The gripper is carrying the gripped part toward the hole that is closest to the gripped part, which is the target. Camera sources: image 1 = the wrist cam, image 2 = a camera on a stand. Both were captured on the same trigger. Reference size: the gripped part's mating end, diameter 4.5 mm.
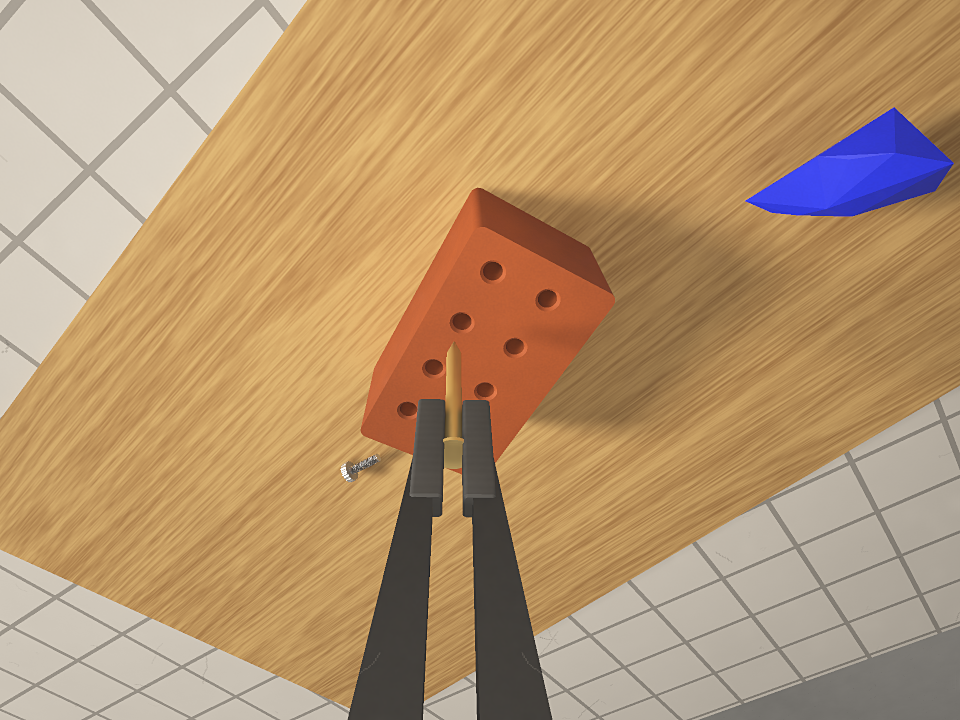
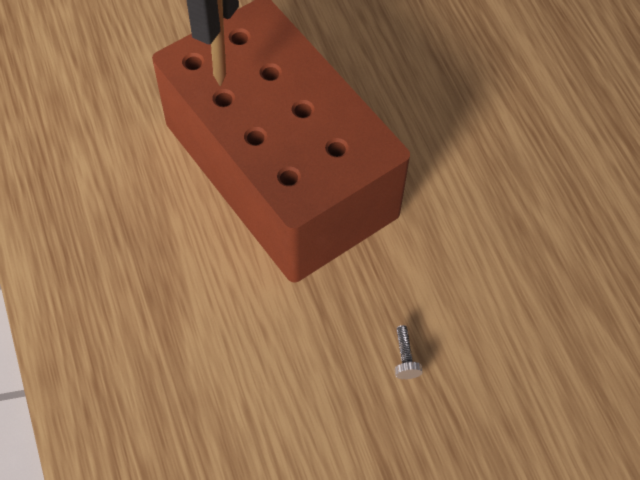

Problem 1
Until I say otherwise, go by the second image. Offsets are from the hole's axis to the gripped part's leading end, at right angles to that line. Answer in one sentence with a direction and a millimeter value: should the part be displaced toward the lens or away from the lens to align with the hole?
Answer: It should be displaced 2.7 mm away from the lens.
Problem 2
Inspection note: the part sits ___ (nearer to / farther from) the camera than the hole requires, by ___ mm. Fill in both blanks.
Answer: Nearer to, 2.7 mm
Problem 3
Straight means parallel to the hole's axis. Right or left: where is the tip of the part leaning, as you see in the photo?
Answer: left
